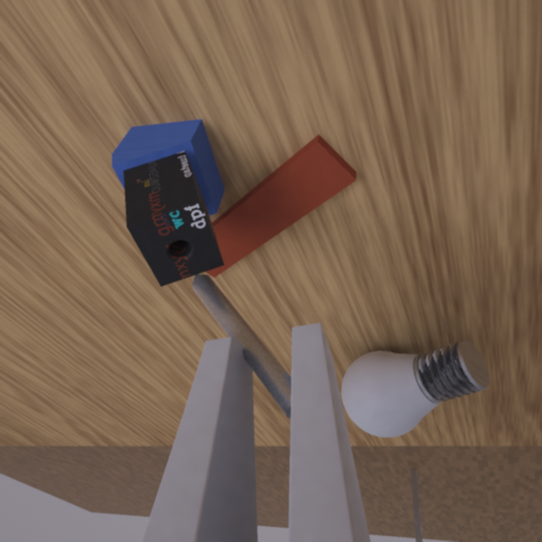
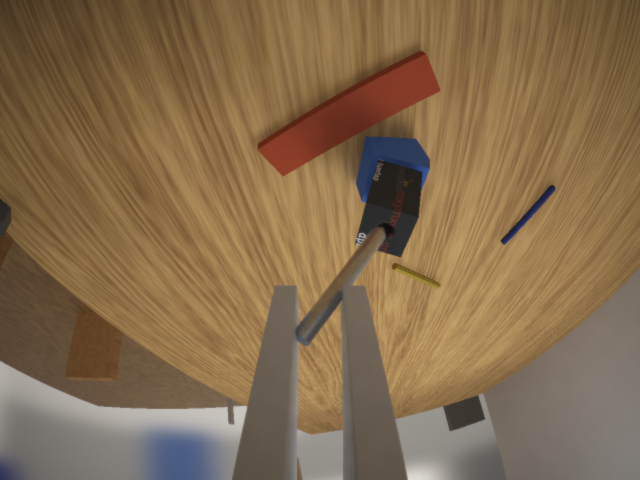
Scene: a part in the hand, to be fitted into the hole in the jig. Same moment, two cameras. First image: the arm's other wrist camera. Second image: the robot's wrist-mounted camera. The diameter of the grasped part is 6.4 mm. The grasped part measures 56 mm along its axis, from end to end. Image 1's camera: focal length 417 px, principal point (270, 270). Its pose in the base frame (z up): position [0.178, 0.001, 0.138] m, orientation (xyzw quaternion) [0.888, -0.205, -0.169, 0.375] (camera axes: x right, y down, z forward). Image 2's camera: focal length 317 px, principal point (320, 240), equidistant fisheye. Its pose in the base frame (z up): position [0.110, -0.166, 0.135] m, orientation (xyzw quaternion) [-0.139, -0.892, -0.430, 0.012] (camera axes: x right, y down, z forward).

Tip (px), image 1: (196, 276)
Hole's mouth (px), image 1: (180, 250)
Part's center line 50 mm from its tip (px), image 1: (283, 389)
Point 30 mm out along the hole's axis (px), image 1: (194, 321)
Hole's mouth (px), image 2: (385, 230)
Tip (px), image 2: (382, 228)
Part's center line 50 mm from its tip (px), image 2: (311, 325)
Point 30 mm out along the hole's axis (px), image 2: (372, 287)
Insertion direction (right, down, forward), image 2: [0.29, -0.71, 0.64]
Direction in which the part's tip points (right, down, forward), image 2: [0.55, -0.62, 0.56]
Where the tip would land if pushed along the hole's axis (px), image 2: (384, 217)
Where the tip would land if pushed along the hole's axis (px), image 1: (193, 263)

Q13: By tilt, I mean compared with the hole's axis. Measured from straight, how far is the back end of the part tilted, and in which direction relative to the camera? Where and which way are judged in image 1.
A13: 5°, toward the camera

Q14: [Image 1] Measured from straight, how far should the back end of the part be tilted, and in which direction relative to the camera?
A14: 5°, away from the camera

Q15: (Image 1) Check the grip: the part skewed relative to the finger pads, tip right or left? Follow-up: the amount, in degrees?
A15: Left, 33 deg

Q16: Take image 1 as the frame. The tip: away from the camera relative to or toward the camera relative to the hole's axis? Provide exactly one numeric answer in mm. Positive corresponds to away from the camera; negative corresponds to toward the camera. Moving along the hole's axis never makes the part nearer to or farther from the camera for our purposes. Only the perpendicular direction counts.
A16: 6.5

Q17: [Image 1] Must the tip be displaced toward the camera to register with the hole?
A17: Yes

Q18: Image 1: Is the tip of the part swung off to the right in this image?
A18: No.

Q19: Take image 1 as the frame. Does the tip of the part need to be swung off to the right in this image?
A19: Yes.

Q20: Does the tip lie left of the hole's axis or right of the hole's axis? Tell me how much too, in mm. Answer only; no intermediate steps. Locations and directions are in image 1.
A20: Right, 3.3 mm

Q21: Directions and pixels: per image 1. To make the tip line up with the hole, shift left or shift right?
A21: Left
